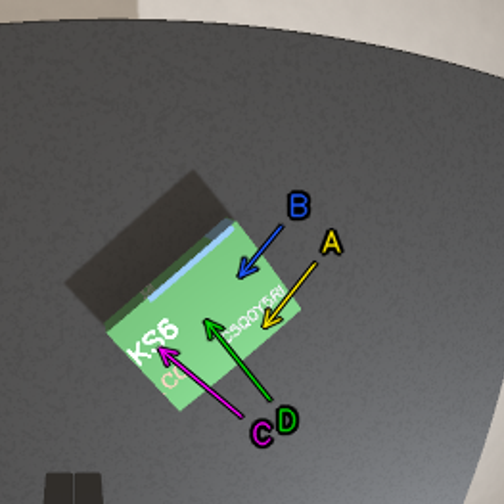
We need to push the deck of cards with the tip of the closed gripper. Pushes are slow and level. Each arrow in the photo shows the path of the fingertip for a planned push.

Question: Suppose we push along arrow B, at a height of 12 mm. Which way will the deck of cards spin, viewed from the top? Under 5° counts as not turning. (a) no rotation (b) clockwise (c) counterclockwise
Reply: a
